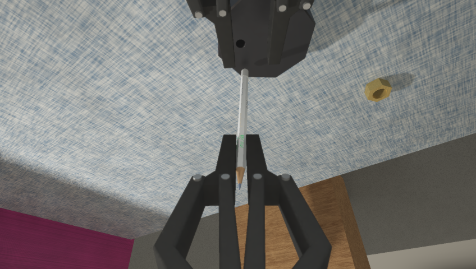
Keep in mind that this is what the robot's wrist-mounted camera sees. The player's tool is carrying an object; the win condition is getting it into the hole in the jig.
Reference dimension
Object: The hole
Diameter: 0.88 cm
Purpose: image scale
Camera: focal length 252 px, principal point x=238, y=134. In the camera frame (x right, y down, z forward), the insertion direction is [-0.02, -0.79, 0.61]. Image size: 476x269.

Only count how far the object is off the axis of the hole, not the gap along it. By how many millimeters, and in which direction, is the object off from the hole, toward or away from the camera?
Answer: 27.5 mm away from the camera

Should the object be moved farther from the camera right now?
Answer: No

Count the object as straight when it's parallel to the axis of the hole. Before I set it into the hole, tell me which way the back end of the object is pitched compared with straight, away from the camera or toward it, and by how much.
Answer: Toward the camera by 7°

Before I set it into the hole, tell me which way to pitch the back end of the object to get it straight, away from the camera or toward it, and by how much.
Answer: Away from the camera by 7°

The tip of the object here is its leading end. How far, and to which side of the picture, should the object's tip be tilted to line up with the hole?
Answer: 3° to the left

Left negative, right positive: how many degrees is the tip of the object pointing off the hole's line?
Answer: 3°

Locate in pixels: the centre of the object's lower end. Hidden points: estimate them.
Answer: x=244, y=71

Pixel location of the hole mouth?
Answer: x=240, y=43

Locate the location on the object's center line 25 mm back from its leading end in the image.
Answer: x=244, y=85

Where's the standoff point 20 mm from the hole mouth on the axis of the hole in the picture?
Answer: x=241, y=56

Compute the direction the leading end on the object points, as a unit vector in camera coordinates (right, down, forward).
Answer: [0.04, -0.72, 0.70]

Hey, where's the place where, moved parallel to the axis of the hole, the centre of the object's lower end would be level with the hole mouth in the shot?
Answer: x=244, y=67

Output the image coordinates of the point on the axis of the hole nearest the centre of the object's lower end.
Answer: x=240, y=47

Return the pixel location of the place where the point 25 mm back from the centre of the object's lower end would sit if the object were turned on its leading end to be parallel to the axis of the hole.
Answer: x=245, y=87

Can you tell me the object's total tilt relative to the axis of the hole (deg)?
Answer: 8
